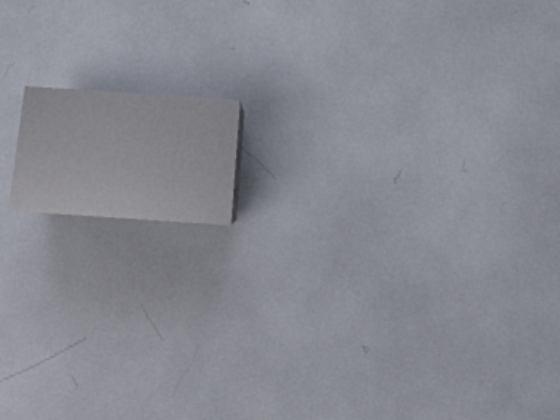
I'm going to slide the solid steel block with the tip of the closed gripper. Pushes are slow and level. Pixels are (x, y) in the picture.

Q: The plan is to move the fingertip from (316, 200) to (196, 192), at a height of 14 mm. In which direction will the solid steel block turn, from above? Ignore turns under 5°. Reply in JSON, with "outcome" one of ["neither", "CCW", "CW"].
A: {"outcome": "CW"}

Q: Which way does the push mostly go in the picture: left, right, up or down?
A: left
